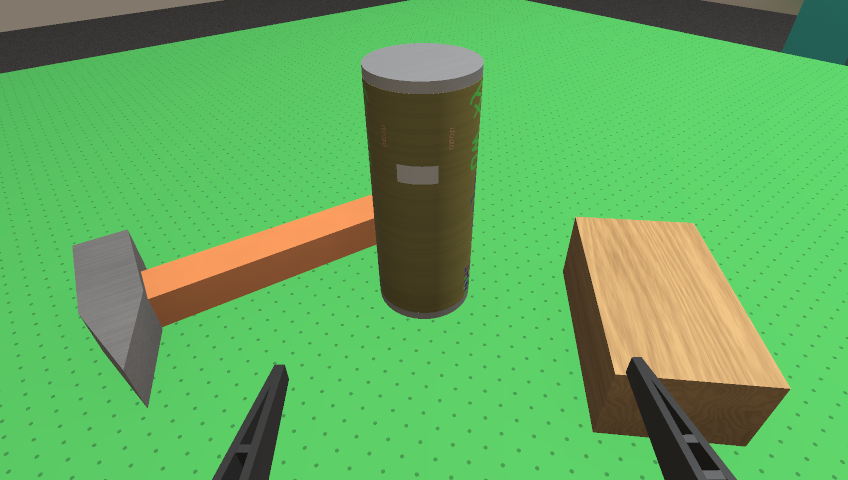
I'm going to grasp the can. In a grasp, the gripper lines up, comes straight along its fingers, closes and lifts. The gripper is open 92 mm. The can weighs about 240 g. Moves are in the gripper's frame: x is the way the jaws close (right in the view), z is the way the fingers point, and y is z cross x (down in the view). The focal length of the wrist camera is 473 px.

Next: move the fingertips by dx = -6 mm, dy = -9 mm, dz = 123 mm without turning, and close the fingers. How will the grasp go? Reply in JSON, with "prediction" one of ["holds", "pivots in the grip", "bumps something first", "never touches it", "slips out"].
{"prediction": "holds"}

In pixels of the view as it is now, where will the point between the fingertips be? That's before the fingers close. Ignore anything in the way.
(426, 137)

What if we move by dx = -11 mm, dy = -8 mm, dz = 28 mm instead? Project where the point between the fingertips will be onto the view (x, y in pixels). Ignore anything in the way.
(415, 278)

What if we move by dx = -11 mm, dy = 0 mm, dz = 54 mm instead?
(416, 244)
